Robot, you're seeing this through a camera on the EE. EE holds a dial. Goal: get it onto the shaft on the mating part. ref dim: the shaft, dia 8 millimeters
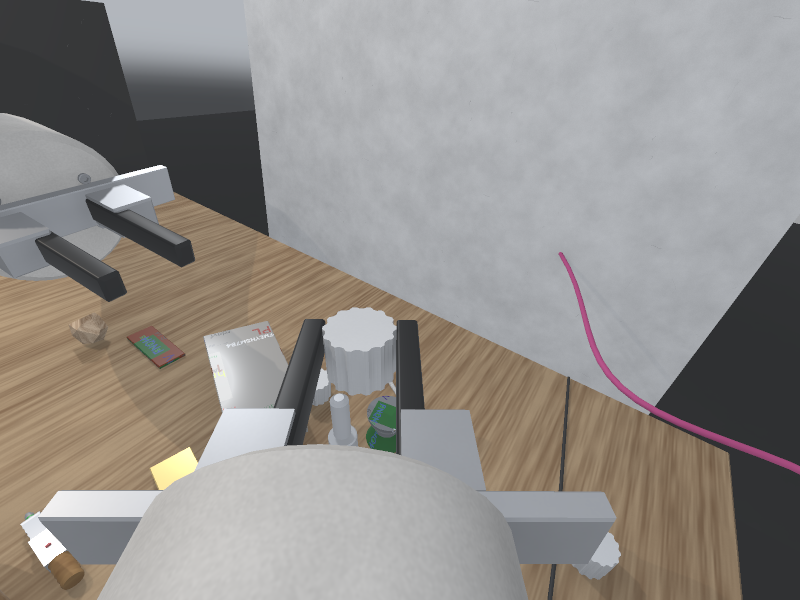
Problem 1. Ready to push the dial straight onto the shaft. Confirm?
No. Shift the dial 9.4 mm left and 10.9 mm farther from the camera. Then guide it straight on.
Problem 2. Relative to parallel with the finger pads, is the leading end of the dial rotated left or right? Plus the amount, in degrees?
0°
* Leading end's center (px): (361, 370)
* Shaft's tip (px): (338, 397)
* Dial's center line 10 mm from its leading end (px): (360, 348)
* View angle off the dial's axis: 47°
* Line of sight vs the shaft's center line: 42°
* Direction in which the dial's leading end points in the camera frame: [-0.02, 0.84, 0.54]
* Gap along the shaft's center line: 25.0 mm
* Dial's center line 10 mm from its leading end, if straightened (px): (360, 349)
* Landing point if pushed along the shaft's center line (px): (363, 415)
